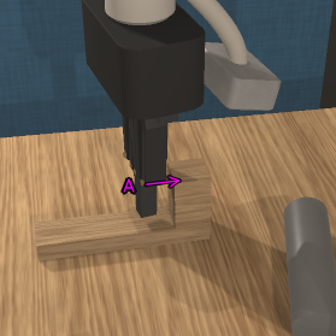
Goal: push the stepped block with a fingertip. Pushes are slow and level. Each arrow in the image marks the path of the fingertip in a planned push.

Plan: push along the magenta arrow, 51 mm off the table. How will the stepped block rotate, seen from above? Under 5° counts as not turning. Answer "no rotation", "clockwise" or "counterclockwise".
no rotation
